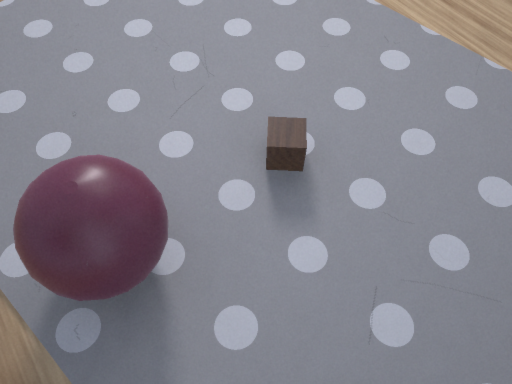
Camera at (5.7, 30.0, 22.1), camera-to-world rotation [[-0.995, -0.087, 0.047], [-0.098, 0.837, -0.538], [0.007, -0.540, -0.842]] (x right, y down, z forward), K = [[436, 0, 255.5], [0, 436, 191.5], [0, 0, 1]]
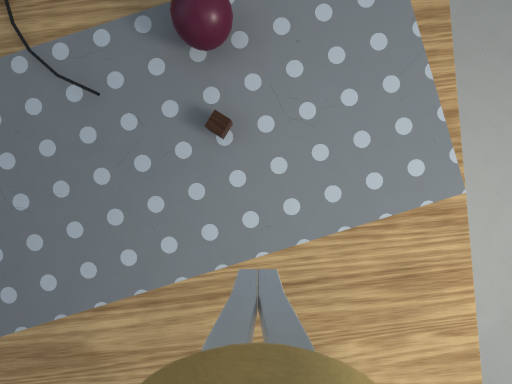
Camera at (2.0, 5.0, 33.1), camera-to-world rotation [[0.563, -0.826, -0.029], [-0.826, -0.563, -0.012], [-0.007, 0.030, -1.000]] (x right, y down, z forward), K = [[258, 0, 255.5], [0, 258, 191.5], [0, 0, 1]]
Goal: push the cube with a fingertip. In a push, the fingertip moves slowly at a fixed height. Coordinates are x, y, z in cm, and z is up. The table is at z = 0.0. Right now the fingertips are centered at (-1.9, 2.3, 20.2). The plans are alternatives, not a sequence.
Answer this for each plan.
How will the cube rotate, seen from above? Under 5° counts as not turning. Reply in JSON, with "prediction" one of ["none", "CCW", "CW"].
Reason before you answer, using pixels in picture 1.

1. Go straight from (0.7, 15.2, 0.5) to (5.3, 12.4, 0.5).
Center of mass: (285, 144)
Path: (362, 185) to (286, 142)
Looking along the push, its line passes 0.6 cm right of the center of mass.
Pushing on the right turns it counterclockwise.
Answer: {"prediction": "CCW"}

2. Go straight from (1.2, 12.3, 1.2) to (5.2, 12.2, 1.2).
Center of mass: (285, 144)
Path: (354, 141) to (288, 133)
Looking along the push, its line passes 0.8 cm right of the center of mass.
Pushing on the right turns it counterclockwise.
Answer: {"prediction": "CCW"}

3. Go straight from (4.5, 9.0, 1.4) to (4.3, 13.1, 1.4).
Center of mass: (285, 144)
Path: (302, 94) to (302, 143)
Looking along the push, its line passes 1.0 cm left of the center of mass.
Pushing on the left turns it clockwise.
Answer: {"prediction": "CW"}

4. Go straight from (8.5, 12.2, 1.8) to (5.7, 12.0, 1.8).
Center of mass: (285, 144)
Path: (236, 122) to (281, 124)
Looking along the push, its line passes 1.0 cm left of the center of mass.
Pushing on the left turns it clockwise.
Answer: {"prediction": "CW"}

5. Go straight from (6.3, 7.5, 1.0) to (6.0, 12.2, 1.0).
Center of mass: (285, 144)
Path: (277, 81) to (275, 134)
Looking along the push, its line passes 0.7 cm right of the center of mass.
Pushing on the right turns it counterclockwise.
Answer: {"prediction": "CCW"}
